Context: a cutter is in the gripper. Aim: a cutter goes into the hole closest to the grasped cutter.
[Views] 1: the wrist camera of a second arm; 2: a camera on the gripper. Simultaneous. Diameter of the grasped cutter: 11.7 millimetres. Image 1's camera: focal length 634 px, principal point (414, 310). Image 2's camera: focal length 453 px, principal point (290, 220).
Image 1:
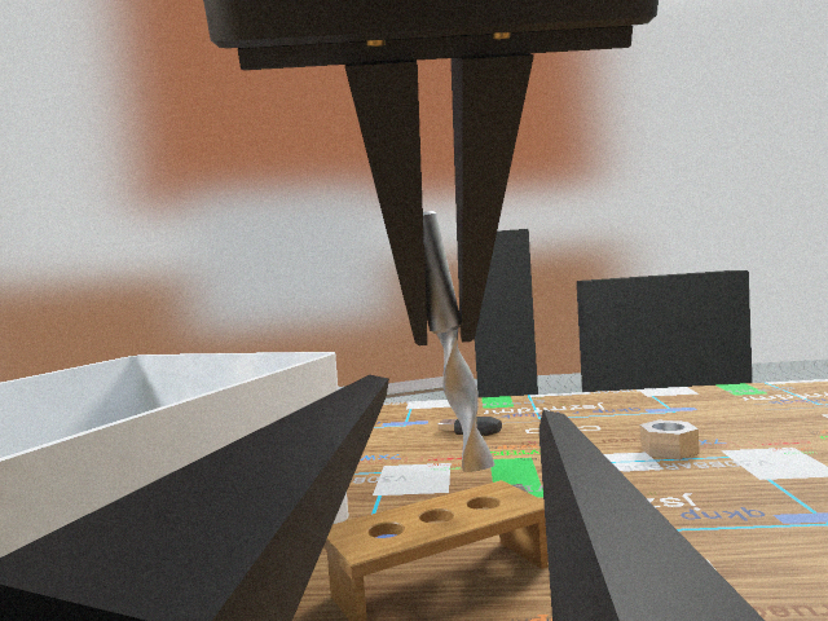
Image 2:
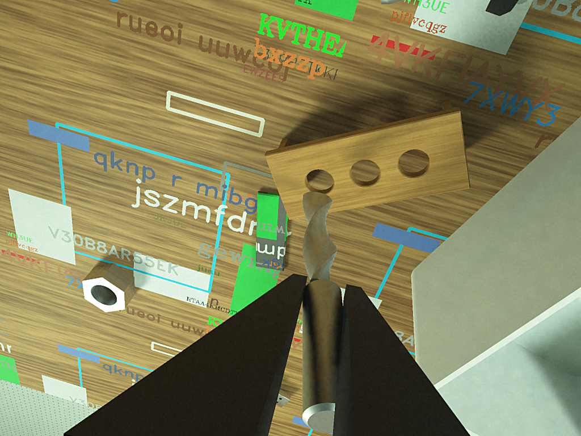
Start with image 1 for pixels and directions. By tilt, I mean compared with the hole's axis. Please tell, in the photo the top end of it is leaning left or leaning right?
left

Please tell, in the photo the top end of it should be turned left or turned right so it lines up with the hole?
right

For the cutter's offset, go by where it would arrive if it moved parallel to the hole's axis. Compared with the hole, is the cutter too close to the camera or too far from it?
Too close

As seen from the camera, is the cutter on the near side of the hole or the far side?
near

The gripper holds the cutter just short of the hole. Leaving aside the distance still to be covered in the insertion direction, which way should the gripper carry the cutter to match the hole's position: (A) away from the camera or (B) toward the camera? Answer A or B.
A

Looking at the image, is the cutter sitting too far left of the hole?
Yes

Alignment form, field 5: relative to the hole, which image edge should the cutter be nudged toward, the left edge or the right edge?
Right edge
